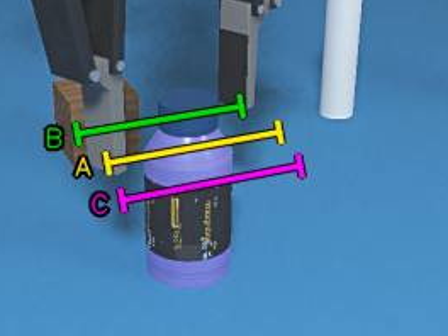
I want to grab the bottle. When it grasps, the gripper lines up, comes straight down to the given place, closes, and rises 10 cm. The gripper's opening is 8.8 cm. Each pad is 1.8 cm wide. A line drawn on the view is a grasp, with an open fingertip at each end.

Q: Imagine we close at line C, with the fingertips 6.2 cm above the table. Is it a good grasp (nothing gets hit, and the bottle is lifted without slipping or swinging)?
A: No
